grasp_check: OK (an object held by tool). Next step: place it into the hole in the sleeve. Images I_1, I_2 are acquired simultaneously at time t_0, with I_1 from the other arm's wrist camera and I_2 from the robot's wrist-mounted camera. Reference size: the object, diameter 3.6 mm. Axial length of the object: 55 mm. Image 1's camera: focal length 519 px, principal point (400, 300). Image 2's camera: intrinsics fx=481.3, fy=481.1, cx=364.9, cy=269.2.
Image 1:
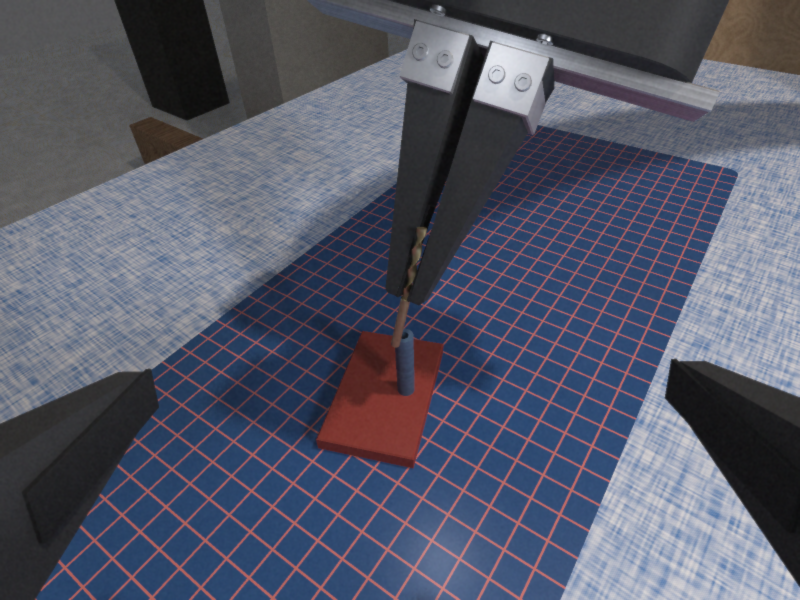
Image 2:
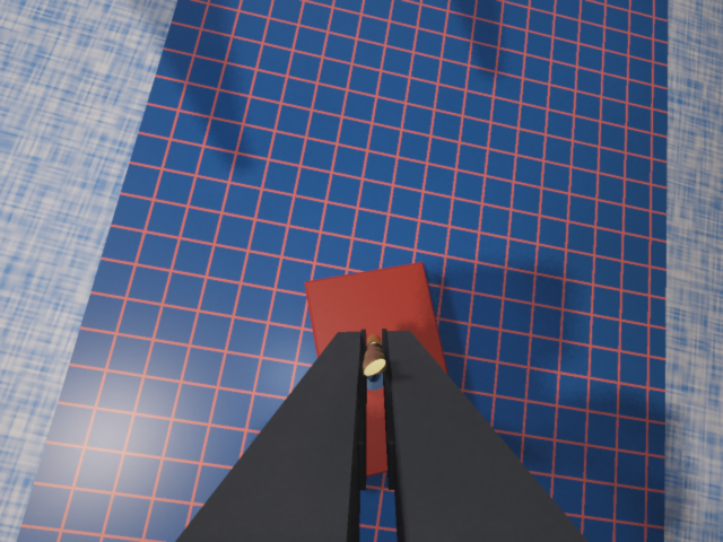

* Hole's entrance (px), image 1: (403, 335)
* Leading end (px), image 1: (395, 344)
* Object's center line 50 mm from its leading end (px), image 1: (419, 239)
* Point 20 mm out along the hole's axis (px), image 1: (402, 299)
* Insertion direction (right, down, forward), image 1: [0.03, 0.74, 0.67]
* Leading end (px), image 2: (374, 340)
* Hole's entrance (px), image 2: (373, 374)
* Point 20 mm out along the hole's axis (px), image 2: (388, 374)
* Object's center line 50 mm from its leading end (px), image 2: (374, 363)
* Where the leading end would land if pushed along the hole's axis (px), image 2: (372, 341)
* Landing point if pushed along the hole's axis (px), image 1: (395, 349)

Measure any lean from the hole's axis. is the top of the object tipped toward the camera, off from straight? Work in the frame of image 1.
no

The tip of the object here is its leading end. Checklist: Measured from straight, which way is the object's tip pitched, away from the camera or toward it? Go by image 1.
The tip is pitched 3° toward the camera.

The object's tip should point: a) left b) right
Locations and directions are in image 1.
b

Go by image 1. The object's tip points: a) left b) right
a

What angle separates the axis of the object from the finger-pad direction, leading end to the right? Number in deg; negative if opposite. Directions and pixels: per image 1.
0

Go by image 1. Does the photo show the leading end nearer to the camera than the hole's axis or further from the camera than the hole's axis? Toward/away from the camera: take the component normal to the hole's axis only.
Nearer

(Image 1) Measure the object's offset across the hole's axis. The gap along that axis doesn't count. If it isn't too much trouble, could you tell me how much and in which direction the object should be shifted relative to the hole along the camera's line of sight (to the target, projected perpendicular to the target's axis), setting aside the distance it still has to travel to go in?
8 mm away from the camera
